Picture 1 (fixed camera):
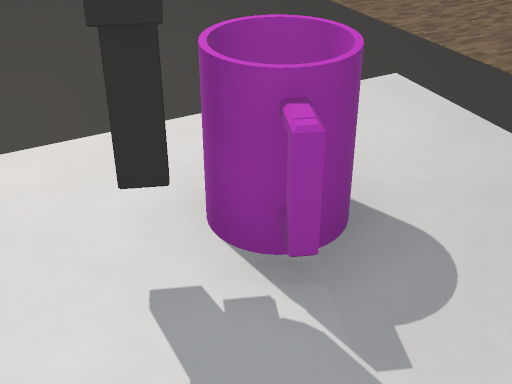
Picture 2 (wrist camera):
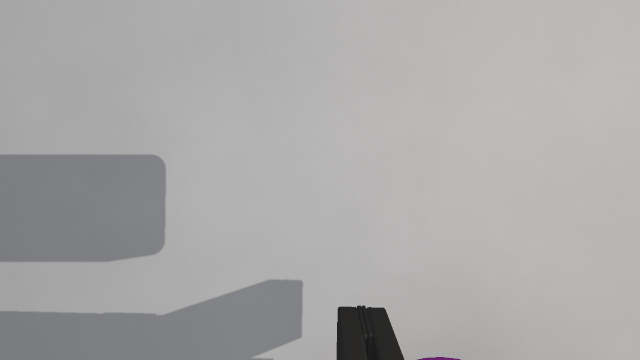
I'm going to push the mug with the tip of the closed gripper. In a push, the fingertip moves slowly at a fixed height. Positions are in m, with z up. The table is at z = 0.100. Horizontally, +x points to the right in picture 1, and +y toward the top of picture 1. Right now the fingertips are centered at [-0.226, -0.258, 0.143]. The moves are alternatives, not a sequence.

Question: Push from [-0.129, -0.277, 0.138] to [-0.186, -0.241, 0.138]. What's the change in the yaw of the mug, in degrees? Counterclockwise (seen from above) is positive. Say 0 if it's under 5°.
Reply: -43

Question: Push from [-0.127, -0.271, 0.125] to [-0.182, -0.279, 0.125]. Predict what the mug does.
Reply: It slides, and turns clockwise by about 35° (seen from above).

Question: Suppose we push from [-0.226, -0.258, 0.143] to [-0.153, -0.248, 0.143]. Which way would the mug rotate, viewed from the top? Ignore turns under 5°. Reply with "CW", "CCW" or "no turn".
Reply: CCW

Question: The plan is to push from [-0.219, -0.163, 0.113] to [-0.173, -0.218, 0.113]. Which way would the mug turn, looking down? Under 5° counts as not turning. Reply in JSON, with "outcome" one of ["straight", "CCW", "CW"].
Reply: {"outcome": "straight"}

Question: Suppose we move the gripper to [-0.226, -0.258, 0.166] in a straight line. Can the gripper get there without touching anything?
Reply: Yes.

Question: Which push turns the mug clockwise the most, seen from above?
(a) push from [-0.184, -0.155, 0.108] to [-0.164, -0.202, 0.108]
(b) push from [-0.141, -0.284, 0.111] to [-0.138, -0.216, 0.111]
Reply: (a)
